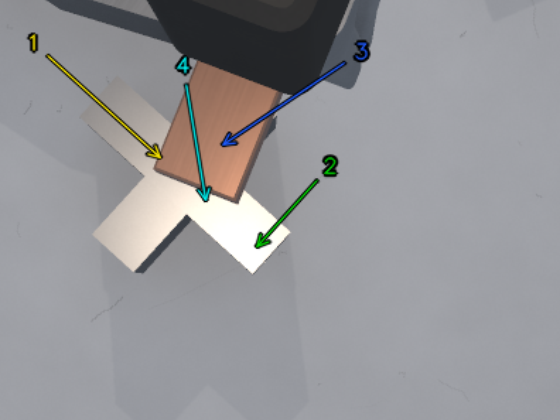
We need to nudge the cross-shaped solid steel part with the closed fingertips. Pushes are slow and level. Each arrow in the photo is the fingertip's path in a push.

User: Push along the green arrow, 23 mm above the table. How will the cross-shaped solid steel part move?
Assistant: It slides, and turns clockwise by about 25° (seen from above).
